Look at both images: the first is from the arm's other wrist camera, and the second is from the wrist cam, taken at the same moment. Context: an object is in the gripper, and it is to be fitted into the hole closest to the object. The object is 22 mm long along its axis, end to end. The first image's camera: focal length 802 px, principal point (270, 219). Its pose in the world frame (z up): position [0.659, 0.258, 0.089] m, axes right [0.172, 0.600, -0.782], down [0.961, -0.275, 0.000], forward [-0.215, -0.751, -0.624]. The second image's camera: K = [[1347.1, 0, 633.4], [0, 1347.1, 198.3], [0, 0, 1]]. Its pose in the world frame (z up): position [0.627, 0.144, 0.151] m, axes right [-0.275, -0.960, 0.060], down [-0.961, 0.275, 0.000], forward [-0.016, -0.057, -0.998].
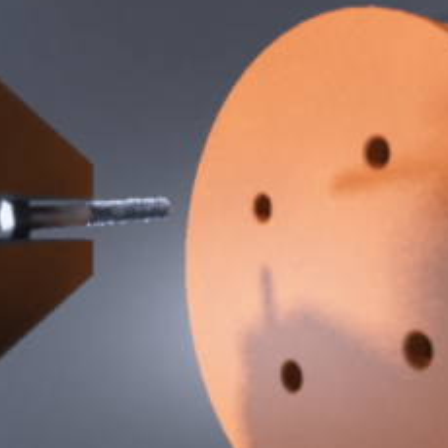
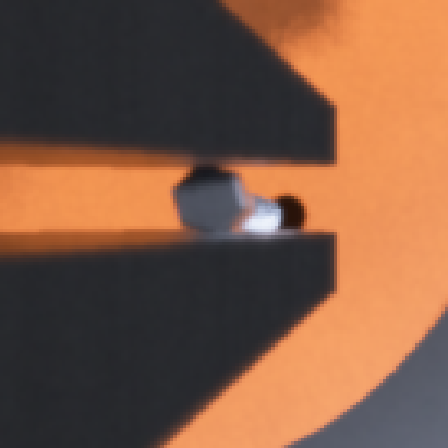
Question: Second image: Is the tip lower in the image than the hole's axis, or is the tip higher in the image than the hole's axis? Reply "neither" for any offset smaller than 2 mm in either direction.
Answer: neither
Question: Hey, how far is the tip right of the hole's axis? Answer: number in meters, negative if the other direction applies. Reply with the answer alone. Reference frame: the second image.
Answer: 0.0014
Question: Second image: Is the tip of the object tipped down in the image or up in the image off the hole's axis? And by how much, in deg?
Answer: down, 4 degrees
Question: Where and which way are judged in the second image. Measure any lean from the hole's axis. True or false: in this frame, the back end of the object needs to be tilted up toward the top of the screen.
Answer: False
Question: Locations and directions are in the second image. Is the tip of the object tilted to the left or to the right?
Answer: The tip is tilted to the left.
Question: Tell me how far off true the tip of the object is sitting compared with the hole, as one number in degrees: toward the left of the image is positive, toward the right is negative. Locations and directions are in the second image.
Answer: 2°
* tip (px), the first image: (165, 208)
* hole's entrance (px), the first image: (261, 208)
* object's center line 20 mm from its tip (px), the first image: (19, 218)
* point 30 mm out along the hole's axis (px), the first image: (68, 206)
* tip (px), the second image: (263, 216)
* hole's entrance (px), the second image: (283, 215)
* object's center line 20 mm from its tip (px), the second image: (212, 200)
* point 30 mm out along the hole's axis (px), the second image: (203, 220)
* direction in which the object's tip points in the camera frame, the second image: [-0.09, 0.07, 0.99]
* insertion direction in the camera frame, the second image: [-0.06, 0.00, 1.00]
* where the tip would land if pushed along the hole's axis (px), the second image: (297, 214)
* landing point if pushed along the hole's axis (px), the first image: (255, 209)
